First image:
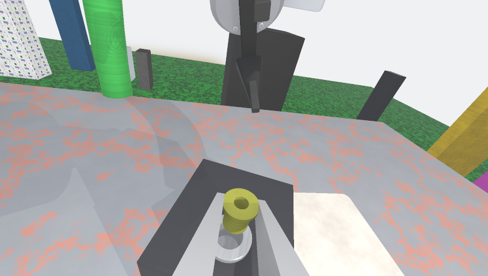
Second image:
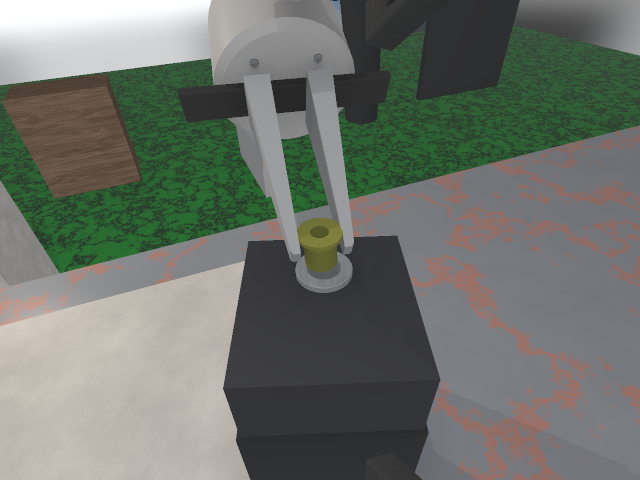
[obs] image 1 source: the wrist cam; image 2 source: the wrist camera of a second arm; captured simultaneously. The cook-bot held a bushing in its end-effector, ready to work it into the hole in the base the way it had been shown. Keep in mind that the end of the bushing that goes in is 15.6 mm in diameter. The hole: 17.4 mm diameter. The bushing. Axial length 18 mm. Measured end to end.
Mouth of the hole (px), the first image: [229, 234]
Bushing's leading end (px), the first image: [235, 221]
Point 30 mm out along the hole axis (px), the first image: [237, 204]
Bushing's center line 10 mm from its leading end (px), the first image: [238, 211]
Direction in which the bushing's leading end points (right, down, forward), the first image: [-0.20, 0.82, 0.54]
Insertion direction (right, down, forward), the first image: [-0.17, 0.81, 0.56]
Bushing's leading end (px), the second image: [321, 260]
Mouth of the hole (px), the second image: [323, 267]
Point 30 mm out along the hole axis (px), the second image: [322, 218]
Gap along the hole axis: 8.3 mm
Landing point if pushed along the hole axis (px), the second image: [321, 273]
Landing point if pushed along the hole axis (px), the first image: [233, 229]
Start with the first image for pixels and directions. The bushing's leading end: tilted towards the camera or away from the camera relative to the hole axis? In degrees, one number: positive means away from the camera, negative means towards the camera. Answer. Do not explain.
-2
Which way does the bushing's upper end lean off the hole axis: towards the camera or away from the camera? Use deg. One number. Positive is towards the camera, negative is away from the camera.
-2
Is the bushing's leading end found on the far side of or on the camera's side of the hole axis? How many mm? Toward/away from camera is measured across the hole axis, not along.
4.2 mm to the far side
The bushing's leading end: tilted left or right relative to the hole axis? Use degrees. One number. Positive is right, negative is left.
-1
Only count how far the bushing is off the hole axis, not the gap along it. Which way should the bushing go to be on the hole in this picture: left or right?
left
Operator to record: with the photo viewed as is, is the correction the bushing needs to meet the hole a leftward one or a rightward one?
Leftward
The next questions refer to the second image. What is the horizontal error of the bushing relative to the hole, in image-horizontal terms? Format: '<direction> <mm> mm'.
left 1.3 mm
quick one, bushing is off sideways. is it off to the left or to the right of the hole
to the left
